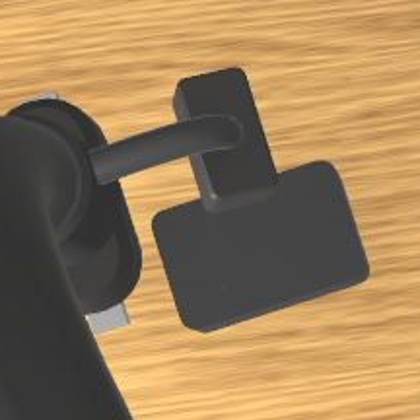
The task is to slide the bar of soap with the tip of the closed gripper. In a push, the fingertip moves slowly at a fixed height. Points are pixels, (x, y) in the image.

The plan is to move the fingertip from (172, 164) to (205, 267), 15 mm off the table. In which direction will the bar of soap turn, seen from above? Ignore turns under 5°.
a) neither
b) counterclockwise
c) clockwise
b
